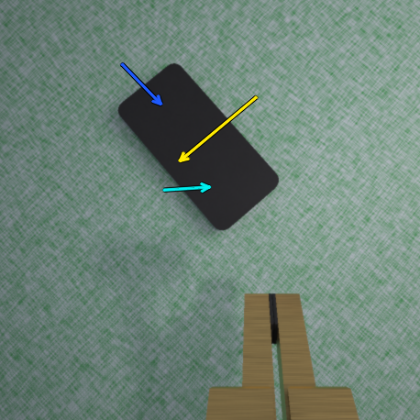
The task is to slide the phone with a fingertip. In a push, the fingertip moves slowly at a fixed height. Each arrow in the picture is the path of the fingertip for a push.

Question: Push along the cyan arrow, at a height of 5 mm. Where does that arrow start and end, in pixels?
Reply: From (164, 190) to (209, 187)

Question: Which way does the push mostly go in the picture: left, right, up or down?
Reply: right

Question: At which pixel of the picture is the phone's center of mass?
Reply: (198, 145)

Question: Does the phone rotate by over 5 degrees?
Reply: Yes.
